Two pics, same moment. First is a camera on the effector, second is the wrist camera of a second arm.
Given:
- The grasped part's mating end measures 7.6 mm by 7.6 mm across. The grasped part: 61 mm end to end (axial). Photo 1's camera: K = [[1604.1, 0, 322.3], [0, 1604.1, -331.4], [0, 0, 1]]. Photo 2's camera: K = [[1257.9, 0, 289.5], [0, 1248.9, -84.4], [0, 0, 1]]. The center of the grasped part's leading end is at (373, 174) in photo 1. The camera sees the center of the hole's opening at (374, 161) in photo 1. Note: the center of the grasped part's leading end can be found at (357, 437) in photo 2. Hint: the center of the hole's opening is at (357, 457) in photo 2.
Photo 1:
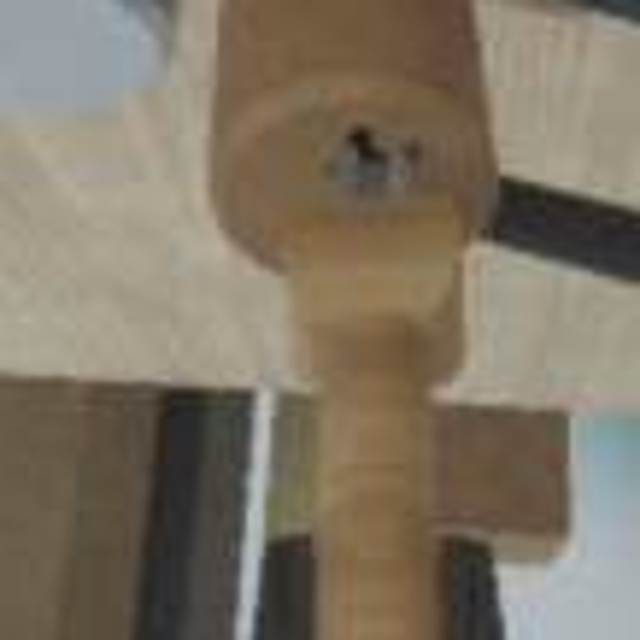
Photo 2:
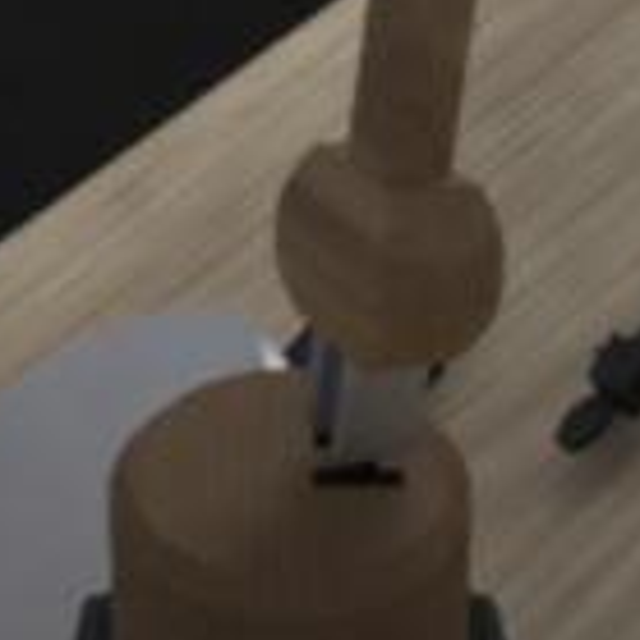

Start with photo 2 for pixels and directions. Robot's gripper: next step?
Tilt the grasped part's back end 7° to the left and 6° nearer to the camera, pivoting on its tip. Roll it 27° clockwise, as seen from its back end. Then push it straight in.
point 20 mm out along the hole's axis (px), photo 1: (382, 310)
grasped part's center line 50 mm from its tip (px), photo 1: (377, 566)
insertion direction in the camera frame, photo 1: [-0.01, -0.46, 0.89]
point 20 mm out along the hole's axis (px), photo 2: (360, 258)
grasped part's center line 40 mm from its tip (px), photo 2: (420, 9)
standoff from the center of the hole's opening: 0.002 m
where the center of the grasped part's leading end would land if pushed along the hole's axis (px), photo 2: (357, 456)
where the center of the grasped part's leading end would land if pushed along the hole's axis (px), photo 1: (372, 160)

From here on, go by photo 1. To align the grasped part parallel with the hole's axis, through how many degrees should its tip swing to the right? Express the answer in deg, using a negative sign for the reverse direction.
-2

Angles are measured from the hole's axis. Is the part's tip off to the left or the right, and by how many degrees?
The right, 2°
